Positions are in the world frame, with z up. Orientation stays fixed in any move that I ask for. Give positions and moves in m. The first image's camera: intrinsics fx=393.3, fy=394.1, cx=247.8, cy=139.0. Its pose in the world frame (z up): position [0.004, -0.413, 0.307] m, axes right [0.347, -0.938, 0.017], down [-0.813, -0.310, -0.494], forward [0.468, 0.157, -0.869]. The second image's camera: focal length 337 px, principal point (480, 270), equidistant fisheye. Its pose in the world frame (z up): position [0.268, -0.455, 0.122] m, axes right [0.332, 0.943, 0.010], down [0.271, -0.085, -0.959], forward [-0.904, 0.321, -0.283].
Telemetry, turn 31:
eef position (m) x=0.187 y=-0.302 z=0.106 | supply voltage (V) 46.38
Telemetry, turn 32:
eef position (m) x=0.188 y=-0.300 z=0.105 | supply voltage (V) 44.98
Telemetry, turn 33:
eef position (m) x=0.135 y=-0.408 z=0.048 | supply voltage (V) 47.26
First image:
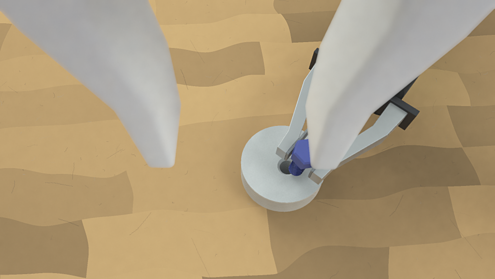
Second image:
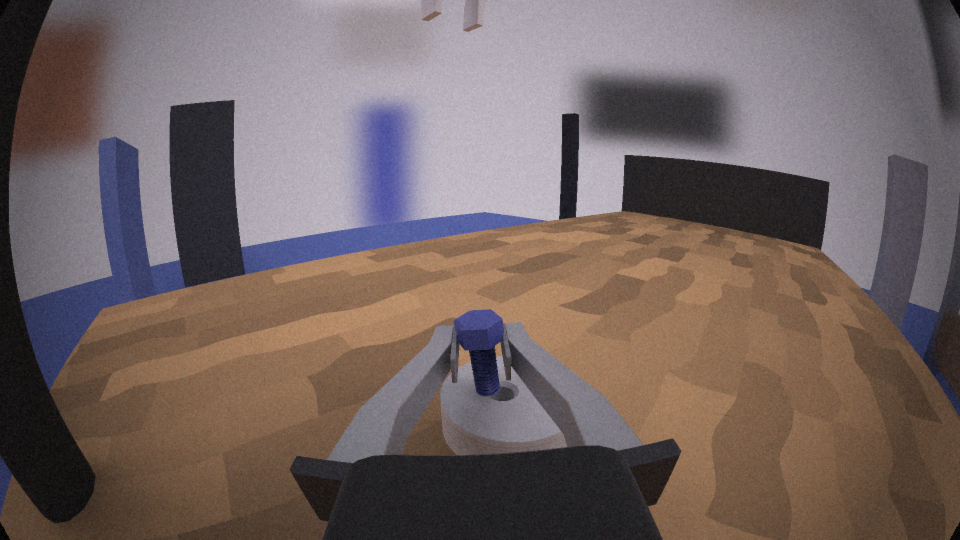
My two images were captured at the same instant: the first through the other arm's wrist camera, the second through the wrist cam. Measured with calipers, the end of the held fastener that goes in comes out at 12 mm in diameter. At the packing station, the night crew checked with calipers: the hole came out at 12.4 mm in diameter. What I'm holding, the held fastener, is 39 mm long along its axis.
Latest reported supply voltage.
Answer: 47.26 V
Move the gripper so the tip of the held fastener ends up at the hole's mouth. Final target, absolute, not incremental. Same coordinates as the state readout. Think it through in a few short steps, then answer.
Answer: Now at x=0.135 y=-0.408 z=0.048
Move by x=0.001 y=0.007 z=-0.002
x: 0.135 + 0.001 = 0.136
y: -0.408 + 0.007 = -0.401
z: 0.048 - 0.002 = 0.046
Answer: x=0.136 y=-0.401 z=0.046
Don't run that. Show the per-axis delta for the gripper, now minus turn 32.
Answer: x=-0.053 y=-0.108 z=-0.057
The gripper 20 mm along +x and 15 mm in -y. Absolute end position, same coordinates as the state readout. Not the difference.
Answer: x=0.155 y=-0.423 z=0.048
